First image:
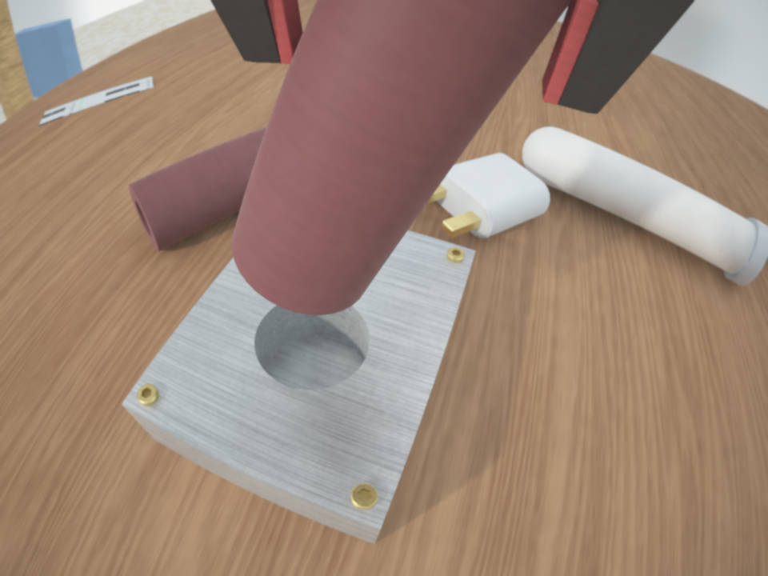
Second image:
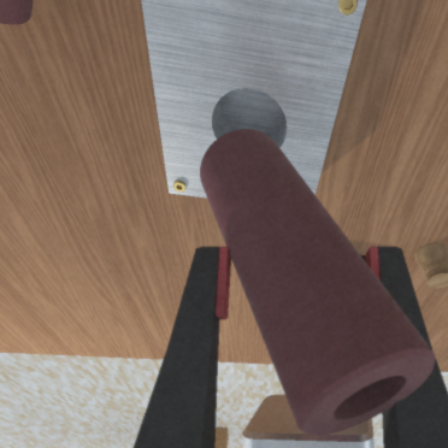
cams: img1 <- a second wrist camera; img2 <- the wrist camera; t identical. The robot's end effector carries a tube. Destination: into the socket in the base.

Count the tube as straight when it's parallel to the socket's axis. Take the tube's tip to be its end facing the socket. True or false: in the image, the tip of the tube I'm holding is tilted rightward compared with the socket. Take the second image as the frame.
False
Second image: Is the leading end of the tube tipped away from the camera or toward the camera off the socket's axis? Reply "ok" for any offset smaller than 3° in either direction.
Away
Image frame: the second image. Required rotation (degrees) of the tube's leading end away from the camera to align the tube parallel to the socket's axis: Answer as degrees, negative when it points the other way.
-8
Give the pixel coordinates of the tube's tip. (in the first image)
[303, 253]
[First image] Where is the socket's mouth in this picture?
[311, 338]
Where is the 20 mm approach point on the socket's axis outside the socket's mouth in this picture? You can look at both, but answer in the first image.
[306, 285]
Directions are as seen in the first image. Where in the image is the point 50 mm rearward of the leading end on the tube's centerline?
[425, 22]
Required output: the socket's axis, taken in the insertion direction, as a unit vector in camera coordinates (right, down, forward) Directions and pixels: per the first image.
[-0.07, 0.66, 0.74]
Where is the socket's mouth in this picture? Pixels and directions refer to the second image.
[249, 127]
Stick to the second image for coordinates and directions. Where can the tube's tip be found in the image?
[243, 171]
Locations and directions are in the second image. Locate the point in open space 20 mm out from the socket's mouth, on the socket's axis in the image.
[245, 156]
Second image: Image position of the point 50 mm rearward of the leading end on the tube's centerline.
[299, 271]
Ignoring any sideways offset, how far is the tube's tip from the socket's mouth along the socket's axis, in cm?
2.94 cm
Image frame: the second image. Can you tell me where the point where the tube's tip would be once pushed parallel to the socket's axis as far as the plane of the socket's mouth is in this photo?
[249, 127]
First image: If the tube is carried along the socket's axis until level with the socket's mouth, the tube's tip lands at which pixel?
[311, 338]
